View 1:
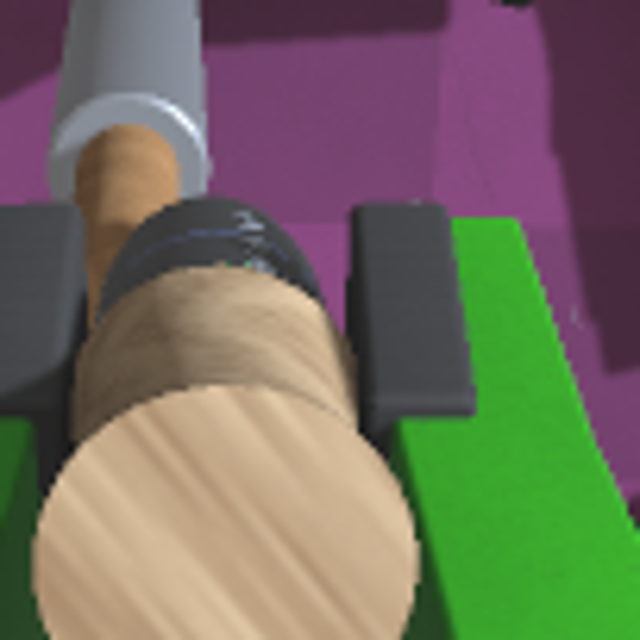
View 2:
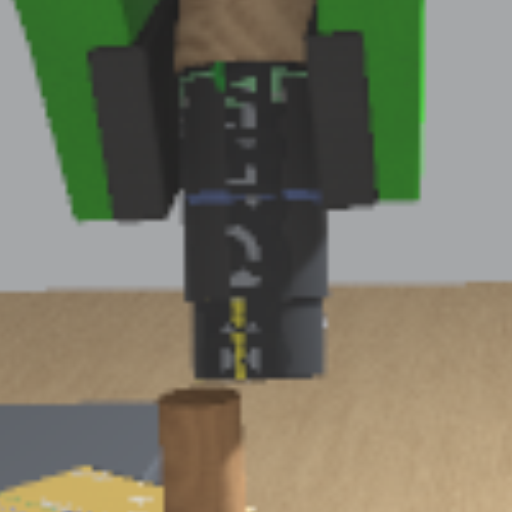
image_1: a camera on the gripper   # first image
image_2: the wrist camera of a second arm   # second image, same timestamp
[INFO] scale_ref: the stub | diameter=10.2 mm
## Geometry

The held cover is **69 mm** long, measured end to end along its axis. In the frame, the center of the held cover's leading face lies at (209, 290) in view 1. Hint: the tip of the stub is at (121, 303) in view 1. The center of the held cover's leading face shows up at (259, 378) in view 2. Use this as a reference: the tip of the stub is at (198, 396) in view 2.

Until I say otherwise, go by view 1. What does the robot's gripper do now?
Tilt the held cover's back end 12.0 degrees farther from the camera, pivoting on its leading end. Shift the held cover 7 mm left and 2 mm farther from the camera. Then slide it straight on.
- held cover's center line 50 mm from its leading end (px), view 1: (219, 460)
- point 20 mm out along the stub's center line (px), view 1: (117, 410)
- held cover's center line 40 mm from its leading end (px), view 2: (250, 57)
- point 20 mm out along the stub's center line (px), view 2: (189, 237)
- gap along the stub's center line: 2 mm
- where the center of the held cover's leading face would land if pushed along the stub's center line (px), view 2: (260, 391)
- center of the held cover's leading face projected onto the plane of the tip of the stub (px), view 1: (208, 282)
